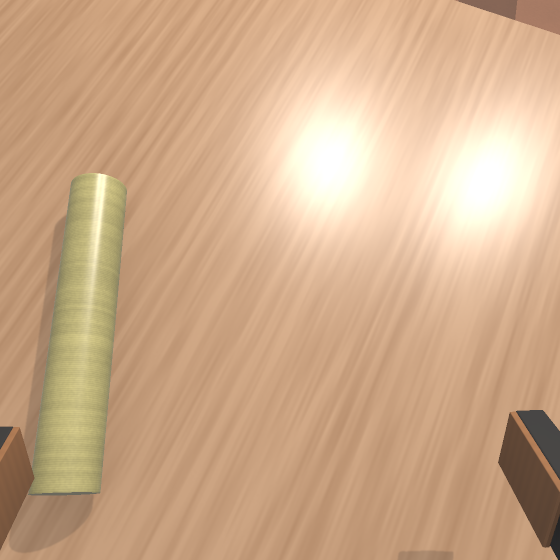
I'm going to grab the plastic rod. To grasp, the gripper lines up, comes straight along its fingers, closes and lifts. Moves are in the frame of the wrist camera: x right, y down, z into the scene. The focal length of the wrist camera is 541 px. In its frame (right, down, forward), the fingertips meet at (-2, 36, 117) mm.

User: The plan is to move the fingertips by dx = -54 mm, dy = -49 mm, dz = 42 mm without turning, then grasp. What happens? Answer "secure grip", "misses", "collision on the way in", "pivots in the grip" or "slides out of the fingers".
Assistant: secure grip
